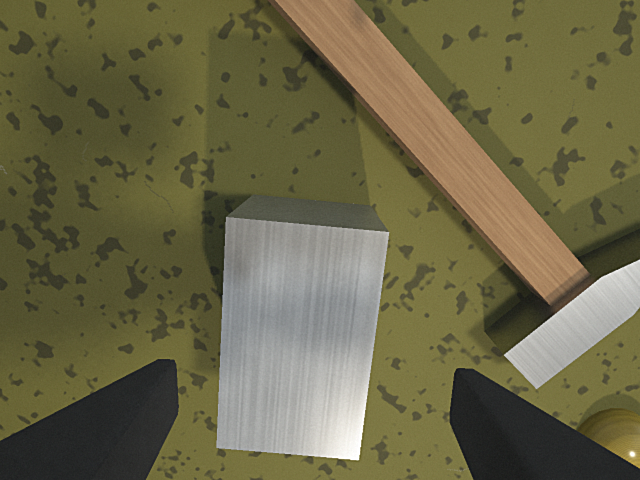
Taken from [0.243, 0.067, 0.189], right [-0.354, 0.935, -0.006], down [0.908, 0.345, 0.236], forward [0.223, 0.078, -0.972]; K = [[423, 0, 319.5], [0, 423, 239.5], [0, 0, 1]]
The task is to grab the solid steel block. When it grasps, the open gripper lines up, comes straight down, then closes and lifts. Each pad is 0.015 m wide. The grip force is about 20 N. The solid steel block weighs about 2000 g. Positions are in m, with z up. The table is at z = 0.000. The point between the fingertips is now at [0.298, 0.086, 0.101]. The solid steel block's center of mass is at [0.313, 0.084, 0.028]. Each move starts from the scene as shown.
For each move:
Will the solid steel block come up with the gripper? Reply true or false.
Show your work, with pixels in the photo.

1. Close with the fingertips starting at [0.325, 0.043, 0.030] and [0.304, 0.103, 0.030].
Open fingertips: [193, 308] and [352, 313]
Their height above the table: 0.030 m
Way in: a finger hits the solid steel block at [364, 359].
Answer: false

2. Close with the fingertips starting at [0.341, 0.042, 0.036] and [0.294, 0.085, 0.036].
Open fingertips: [174, 350] and [318, 283]
Their height above the table: 0.036 m
Way in: a finger hits the solid steel block at [333, 312].
Answer: false
